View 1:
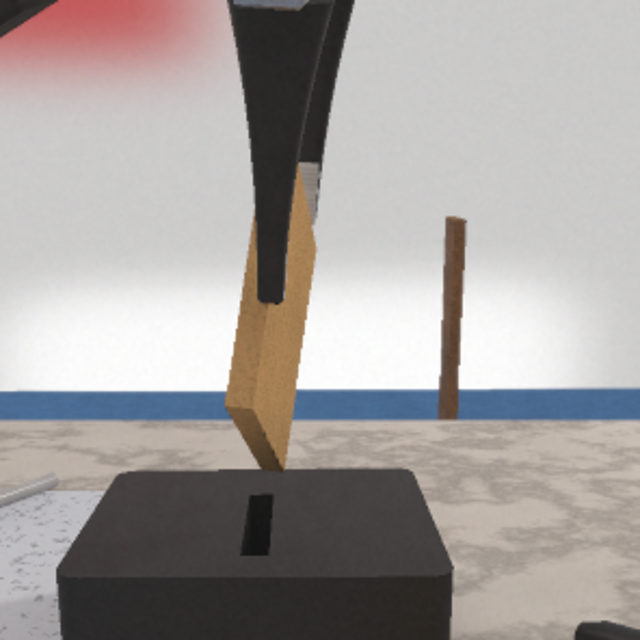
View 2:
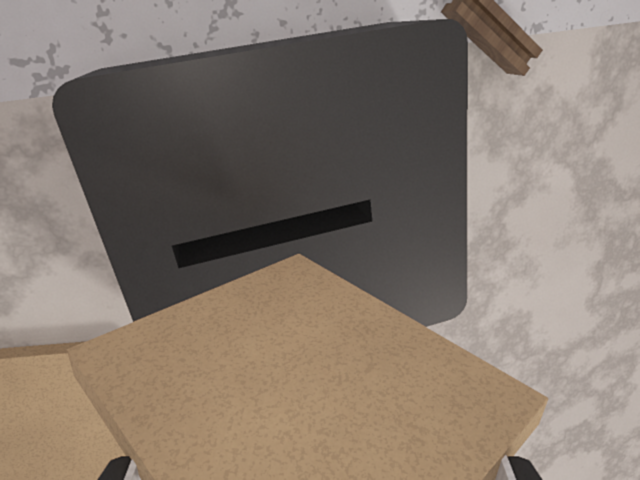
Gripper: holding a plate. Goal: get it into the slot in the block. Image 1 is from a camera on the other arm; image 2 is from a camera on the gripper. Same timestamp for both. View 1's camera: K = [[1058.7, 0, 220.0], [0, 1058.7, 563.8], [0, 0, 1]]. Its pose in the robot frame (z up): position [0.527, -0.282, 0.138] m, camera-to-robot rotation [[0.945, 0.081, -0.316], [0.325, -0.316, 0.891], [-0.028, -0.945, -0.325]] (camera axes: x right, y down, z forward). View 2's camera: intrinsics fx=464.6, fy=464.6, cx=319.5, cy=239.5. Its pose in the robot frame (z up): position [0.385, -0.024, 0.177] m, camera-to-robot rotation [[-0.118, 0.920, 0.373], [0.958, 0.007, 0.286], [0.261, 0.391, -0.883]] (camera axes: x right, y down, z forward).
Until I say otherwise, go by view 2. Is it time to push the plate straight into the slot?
No. Swing the plate's tail end 27 deg to the left and 10 deg nearer to the camera, pivoting on its leading end. Turn it 8 deg anticlockwise, as seen from its tail end. Move the plate 24 mm to the right. Then guide it straight in.
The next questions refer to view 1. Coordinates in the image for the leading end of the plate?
(257, 442)
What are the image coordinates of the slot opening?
(258, 522)
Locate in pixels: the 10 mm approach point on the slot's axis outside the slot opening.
(257, 489)
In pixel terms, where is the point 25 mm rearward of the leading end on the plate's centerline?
(270, 353)
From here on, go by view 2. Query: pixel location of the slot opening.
(277, 232)
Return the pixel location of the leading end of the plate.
(203, 304)
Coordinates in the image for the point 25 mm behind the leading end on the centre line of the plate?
(267, 359)
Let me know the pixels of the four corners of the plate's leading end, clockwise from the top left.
(66, 348), (298, 253), (298, 274), (73, 375)
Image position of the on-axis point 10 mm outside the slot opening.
(283, 246)
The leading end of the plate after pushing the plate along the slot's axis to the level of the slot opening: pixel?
(199, 254)
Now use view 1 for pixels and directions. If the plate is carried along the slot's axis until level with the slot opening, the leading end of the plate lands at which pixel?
(259, 547)
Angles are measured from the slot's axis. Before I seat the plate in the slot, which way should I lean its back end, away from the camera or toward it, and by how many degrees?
Toward the camera, by 27 degrees.
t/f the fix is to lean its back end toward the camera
true
